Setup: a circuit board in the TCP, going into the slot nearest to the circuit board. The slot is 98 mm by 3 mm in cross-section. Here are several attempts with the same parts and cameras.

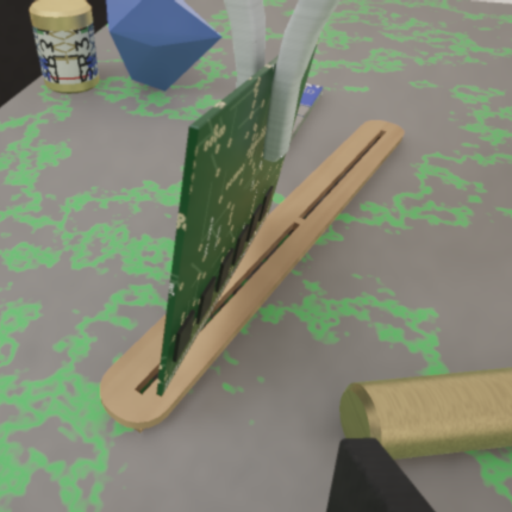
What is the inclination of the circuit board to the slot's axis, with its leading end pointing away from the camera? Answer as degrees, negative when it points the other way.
-5.0
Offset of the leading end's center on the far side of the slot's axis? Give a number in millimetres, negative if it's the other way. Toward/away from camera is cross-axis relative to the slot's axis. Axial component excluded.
-4.8
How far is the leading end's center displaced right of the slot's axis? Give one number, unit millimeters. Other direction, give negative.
-2.5
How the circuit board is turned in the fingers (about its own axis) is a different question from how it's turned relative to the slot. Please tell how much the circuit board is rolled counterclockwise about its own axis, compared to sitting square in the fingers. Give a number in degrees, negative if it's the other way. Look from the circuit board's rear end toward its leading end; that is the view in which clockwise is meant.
8.5
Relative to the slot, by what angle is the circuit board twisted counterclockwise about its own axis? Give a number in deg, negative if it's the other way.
12.7

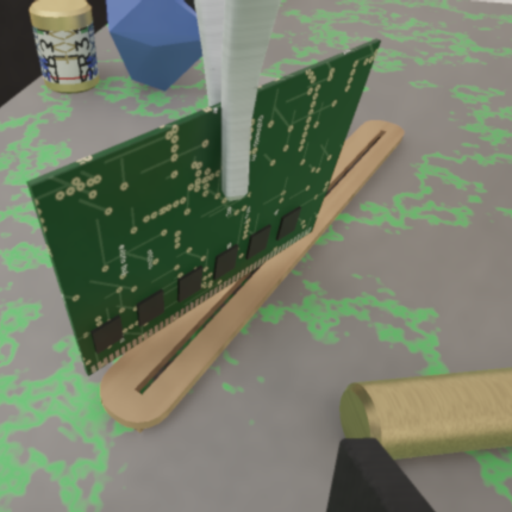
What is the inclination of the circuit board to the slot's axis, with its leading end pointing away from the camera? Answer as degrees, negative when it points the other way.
4.8
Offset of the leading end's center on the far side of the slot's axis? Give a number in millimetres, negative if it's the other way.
-5.4
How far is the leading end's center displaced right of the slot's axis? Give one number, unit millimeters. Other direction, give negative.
-5.9
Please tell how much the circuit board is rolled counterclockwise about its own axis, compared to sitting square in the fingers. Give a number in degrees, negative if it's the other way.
26.9
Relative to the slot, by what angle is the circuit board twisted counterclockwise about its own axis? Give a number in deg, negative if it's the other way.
-13.8

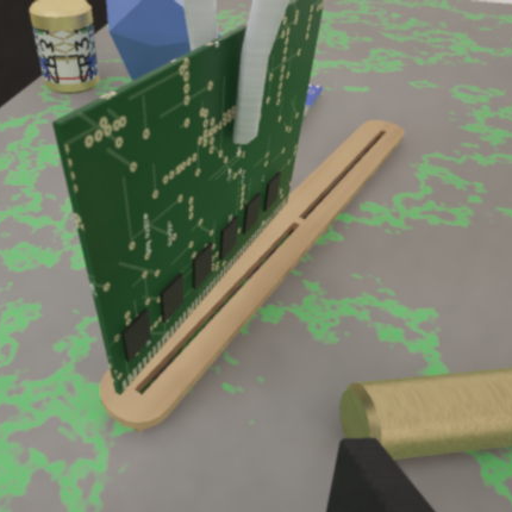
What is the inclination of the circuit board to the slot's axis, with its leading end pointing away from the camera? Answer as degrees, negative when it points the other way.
-1.2
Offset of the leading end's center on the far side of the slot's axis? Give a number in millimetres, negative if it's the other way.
-9.2
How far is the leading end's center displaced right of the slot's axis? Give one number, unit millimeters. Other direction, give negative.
-4.6
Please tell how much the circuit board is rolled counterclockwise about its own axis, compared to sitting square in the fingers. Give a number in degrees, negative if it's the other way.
-29.8
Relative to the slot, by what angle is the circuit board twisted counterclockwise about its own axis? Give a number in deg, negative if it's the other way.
3.4

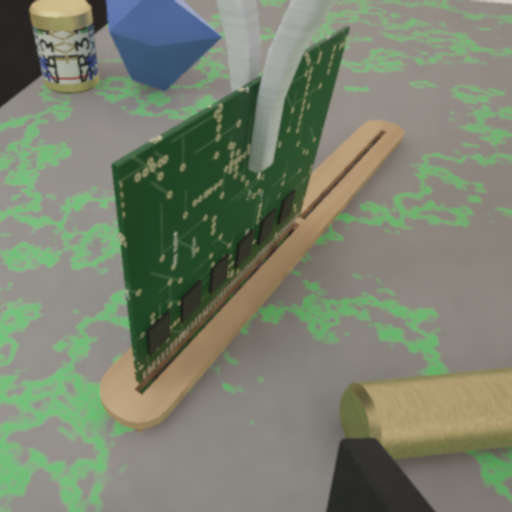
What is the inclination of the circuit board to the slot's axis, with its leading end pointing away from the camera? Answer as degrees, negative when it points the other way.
0.0
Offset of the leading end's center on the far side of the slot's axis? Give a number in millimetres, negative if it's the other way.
-0.2
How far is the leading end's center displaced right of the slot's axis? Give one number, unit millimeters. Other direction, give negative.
-0.2
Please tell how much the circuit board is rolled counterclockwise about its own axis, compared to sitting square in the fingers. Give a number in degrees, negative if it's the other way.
0.0
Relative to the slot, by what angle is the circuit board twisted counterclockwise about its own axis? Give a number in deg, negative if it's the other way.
0.0

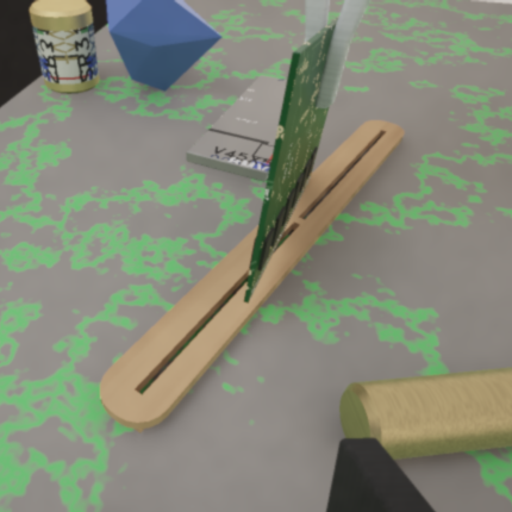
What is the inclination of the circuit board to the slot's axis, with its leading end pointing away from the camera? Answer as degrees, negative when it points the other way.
-7.1
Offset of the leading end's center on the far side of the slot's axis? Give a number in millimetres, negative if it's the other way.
32.1
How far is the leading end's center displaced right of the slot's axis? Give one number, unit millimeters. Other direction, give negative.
13.6
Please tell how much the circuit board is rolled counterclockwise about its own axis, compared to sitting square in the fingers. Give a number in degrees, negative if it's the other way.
0.0
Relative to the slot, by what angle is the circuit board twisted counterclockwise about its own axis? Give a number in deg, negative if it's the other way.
13.2

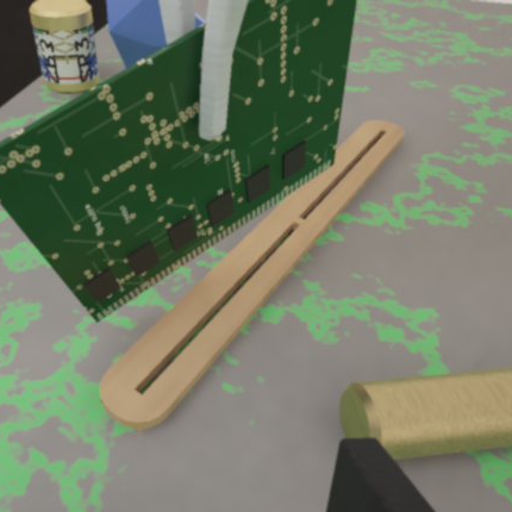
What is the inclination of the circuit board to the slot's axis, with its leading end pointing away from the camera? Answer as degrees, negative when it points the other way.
14.4
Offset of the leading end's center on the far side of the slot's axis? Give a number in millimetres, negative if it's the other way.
8.3
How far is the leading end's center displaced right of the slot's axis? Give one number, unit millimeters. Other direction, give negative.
-6.3
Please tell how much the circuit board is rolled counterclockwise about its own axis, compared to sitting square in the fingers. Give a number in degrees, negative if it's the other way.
-20.4
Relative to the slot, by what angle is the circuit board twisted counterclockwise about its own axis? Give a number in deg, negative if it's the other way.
-20.7

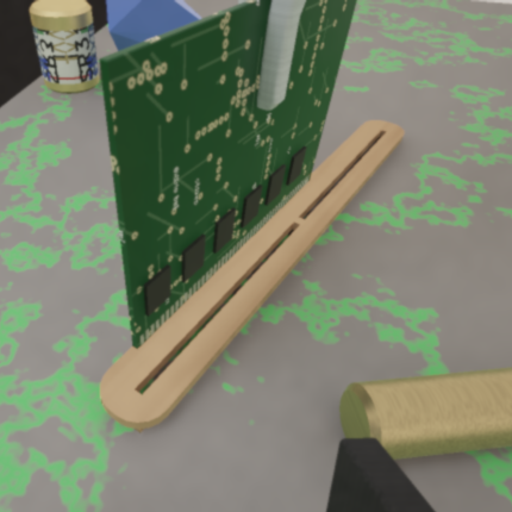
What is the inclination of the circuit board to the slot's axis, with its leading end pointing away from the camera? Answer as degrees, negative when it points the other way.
0.0
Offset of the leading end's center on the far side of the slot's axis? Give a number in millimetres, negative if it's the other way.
0.0
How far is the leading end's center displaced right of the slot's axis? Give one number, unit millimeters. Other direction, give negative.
0.0
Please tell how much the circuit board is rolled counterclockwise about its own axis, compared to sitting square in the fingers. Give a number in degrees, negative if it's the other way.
0.0
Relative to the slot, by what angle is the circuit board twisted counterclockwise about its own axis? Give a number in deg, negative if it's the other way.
0.0

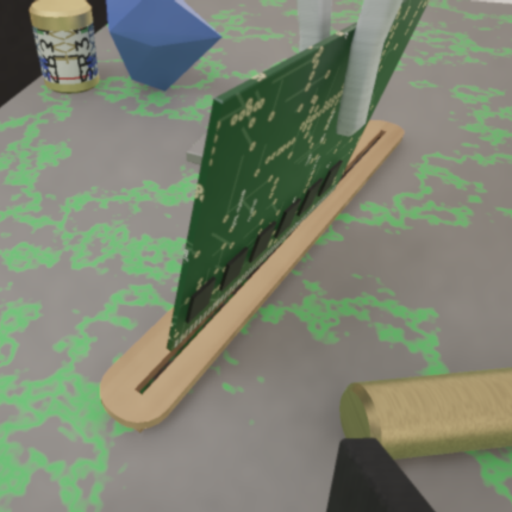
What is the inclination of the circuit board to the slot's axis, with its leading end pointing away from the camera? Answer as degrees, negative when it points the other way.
3.2
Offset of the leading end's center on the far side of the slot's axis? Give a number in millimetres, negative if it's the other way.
2.7
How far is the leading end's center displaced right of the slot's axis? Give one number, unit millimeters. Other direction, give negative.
8.9
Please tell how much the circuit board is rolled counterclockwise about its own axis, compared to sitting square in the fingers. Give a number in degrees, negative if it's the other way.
-0.1
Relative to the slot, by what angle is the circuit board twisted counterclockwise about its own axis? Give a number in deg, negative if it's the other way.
-1.6
